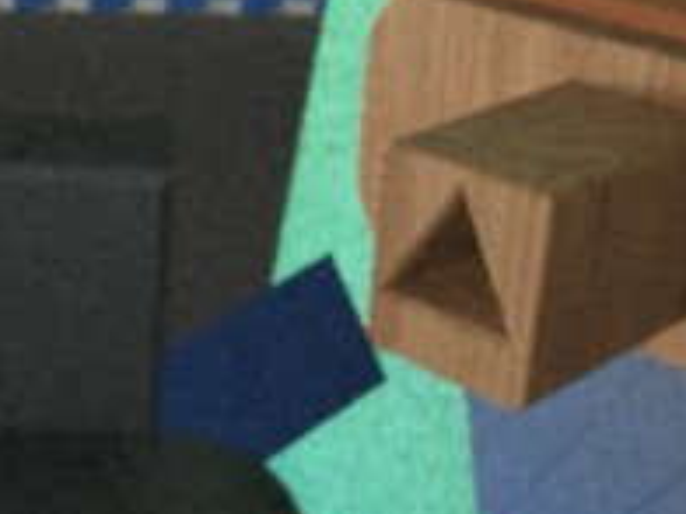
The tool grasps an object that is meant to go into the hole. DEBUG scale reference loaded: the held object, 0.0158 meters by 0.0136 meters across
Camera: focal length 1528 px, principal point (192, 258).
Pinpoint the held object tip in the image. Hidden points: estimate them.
(335, 317)

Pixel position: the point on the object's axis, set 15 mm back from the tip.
(234, 381)

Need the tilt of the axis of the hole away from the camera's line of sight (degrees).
42

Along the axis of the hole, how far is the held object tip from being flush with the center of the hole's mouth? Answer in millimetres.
13 mm

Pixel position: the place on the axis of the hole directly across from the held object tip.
(376, 309)

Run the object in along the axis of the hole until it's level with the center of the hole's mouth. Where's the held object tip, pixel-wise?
(408, 285)

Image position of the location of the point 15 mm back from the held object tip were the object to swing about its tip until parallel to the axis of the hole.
(239, 359)

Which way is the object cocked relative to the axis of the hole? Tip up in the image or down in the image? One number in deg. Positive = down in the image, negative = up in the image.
-7

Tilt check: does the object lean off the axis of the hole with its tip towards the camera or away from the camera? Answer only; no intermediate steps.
towards

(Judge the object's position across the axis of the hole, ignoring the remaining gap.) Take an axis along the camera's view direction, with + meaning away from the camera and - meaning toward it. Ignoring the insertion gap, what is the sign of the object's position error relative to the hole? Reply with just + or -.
+

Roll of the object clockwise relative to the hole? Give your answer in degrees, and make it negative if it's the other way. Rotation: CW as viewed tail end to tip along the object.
+2
